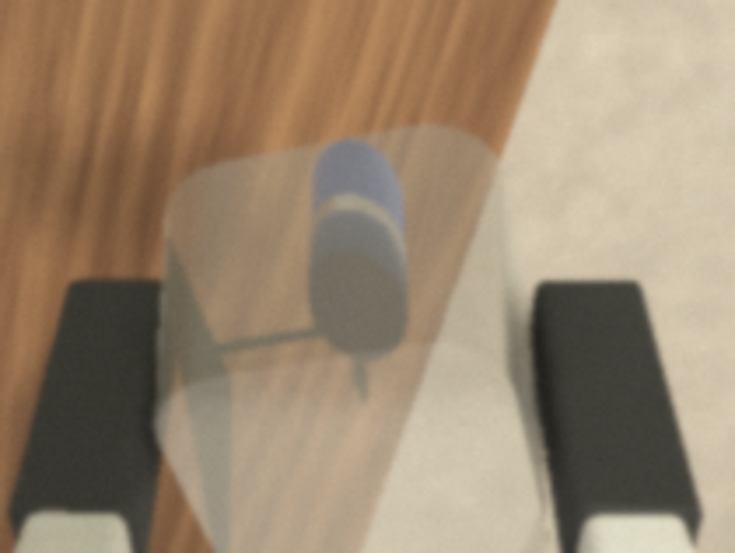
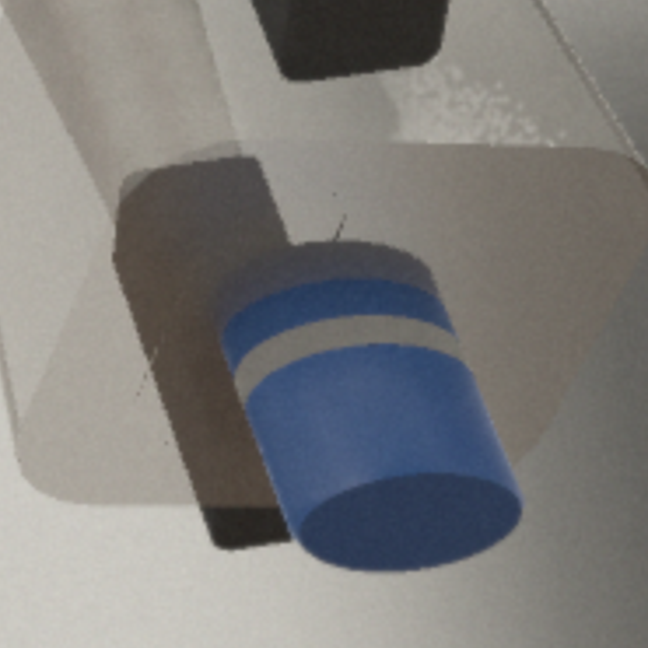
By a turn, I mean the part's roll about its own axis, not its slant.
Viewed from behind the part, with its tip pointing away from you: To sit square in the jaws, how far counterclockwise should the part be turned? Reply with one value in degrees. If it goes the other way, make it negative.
-13

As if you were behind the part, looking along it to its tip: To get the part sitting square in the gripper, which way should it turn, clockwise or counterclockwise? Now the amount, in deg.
clockwise, 13 deg

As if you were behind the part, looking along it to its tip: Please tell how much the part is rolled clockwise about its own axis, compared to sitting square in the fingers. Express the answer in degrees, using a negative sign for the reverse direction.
-13
